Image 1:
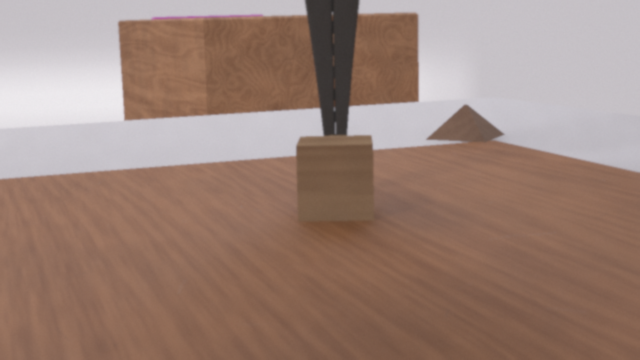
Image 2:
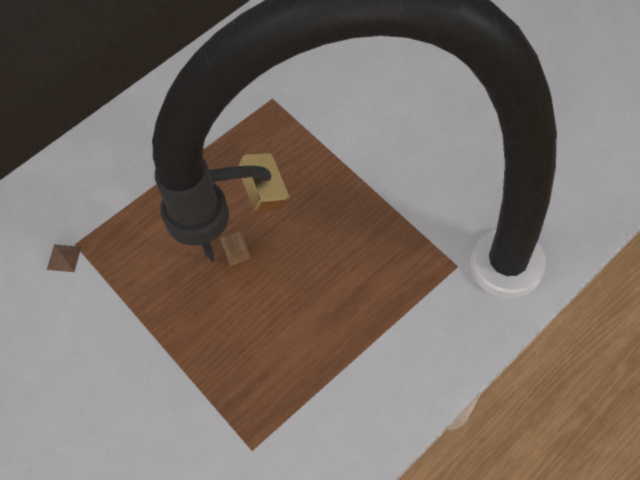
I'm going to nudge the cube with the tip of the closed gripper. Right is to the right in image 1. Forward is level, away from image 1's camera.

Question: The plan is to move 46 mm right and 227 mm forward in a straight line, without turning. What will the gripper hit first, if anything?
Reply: Nothing
